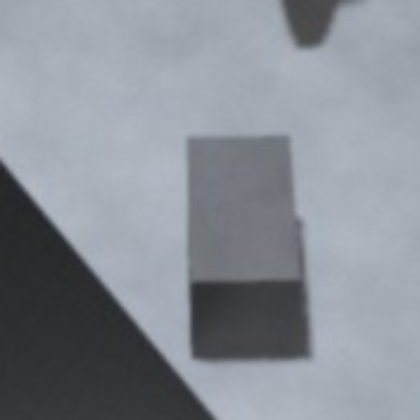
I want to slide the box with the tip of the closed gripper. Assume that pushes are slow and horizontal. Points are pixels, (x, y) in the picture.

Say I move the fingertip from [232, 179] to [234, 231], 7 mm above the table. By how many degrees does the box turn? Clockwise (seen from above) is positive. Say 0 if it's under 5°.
0
